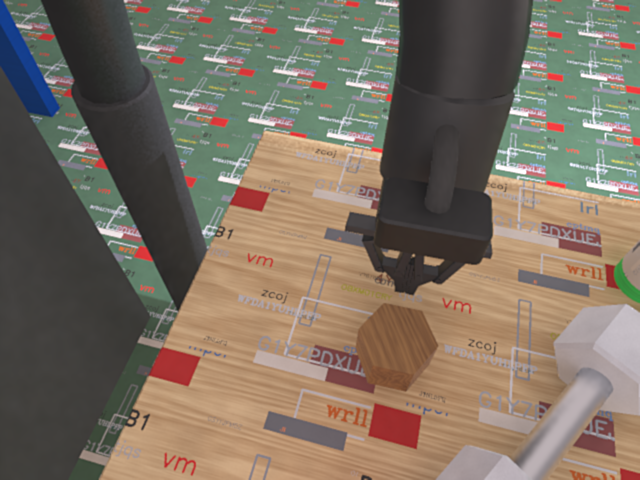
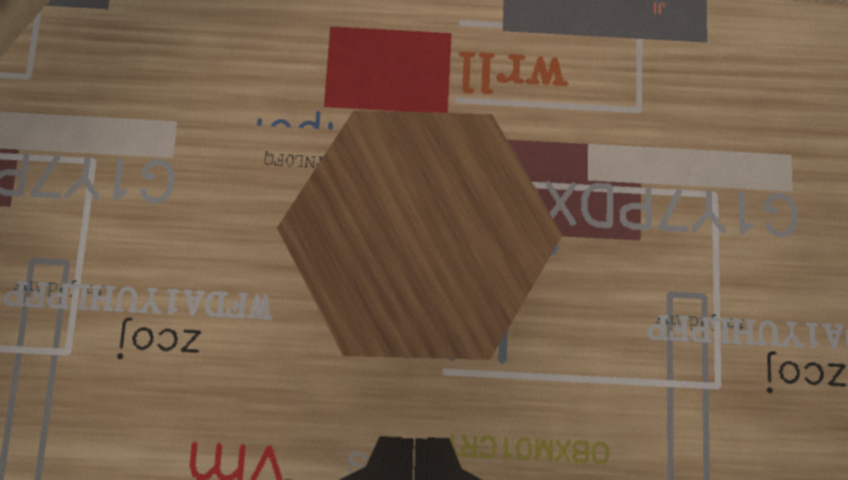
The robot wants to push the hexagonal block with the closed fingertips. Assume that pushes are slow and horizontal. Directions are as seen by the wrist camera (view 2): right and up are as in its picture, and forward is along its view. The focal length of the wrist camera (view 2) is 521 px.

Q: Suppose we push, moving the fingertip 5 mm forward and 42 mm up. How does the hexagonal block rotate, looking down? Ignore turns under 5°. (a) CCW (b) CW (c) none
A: c
